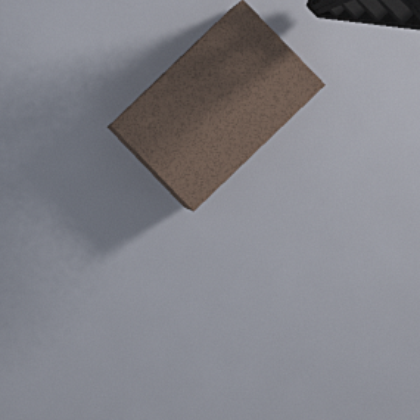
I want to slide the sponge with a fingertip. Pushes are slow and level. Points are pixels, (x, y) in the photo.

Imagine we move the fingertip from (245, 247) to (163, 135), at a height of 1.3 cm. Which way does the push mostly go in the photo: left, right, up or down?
up

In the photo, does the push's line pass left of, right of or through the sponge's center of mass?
Left of it

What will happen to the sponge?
It slides, and turns clockwise by about 35° (seen from above).
